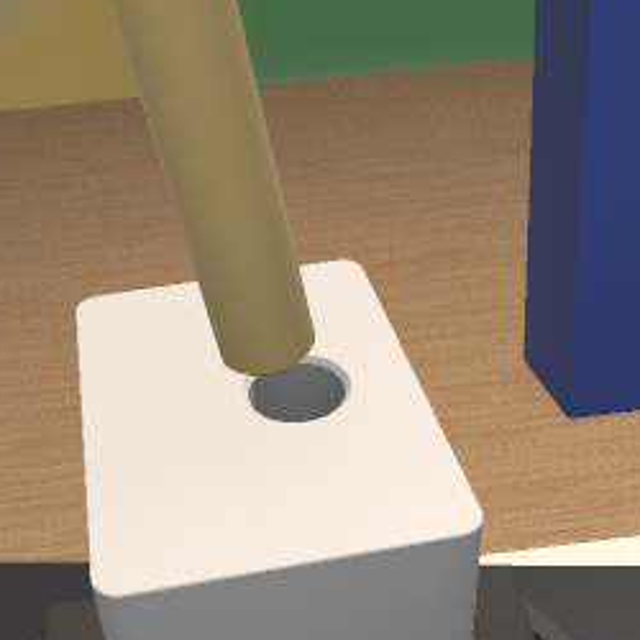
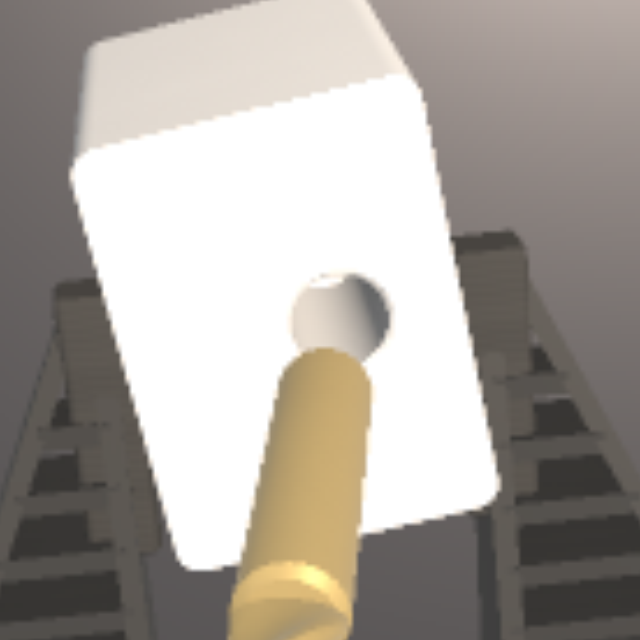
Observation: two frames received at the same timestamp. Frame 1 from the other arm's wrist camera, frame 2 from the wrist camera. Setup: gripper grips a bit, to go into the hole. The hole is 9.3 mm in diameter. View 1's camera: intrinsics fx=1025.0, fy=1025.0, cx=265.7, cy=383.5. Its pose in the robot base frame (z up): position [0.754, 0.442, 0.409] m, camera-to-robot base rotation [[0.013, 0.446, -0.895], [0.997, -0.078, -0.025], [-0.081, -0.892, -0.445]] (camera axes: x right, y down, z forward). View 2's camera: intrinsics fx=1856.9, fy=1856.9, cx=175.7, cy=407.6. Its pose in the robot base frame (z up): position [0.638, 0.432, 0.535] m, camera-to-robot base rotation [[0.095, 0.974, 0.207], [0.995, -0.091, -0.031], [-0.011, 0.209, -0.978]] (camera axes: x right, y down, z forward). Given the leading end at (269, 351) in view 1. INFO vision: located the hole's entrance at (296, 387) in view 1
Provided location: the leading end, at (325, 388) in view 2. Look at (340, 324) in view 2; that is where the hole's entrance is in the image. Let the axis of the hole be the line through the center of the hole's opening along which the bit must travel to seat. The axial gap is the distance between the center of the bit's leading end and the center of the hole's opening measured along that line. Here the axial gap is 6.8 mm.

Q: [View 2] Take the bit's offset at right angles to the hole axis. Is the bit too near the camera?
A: No
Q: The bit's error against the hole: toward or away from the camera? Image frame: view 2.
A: Away
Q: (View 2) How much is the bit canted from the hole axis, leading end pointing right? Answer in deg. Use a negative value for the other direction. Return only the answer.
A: 9
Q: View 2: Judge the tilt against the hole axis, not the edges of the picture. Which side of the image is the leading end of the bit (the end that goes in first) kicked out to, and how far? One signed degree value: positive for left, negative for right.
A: -9°
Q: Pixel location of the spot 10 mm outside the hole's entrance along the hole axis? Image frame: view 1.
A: (291, 299)
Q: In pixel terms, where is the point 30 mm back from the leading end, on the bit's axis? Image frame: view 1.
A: (178, 18)
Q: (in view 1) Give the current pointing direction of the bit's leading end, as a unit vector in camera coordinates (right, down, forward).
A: [0.22, 0.77, 0.60]
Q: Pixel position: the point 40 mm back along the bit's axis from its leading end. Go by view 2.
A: (291, 613)
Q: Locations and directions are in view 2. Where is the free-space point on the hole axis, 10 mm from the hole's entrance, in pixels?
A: (351, 364)
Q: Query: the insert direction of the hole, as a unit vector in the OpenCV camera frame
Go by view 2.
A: [-0.02, -0.40, 0.92]
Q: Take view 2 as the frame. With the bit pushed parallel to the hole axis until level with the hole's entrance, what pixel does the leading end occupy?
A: (318, 360)
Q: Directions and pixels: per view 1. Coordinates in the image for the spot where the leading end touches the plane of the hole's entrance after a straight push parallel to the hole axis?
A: (274, 411)
